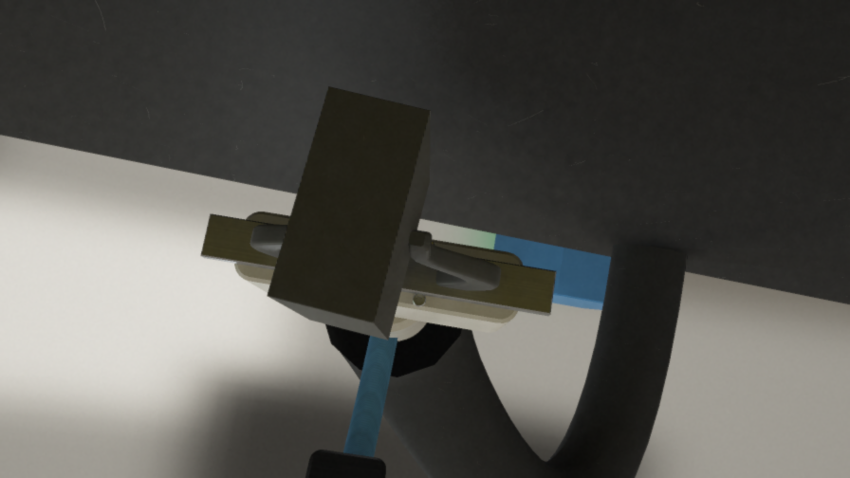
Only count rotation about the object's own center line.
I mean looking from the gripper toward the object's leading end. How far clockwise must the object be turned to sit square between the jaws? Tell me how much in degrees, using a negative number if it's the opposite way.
5

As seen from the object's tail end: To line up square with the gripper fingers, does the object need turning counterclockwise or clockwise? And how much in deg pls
Clockwise, 5°
